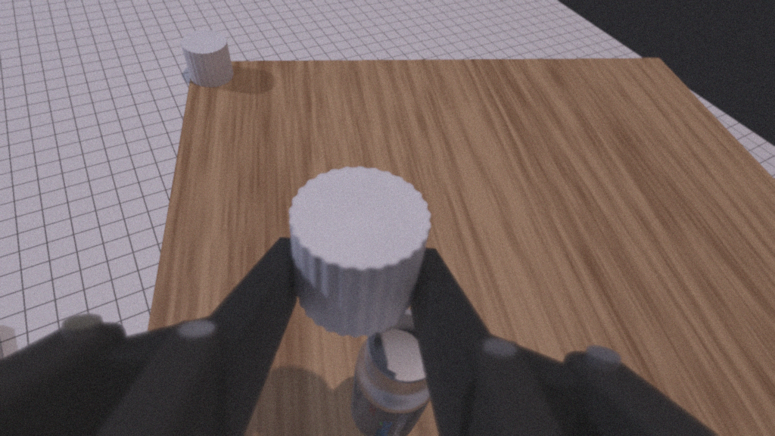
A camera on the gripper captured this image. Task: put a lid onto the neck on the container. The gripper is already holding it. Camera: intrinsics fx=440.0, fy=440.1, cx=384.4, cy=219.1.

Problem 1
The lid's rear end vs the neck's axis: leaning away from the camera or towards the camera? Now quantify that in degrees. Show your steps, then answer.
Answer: If it were straight, the lid would be seen about 30° from end-on
It's seen about 35° from end-on
Its rear end leans 35 - 30 = 5° away from the camera, so its lower end points towards the camera
Answer: 5° away
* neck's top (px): (406,343)
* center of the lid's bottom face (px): (355,284)
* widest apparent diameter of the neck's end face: 76 px
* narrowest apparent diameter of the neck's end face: 70 px
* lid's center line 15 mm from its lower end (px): (358,249)
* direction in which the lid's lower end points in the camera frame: [-0.09, 0.68, 0.73]
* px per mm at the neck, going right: 3.0
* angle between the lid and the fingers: 56°
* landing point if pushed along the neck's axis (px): (351,334)
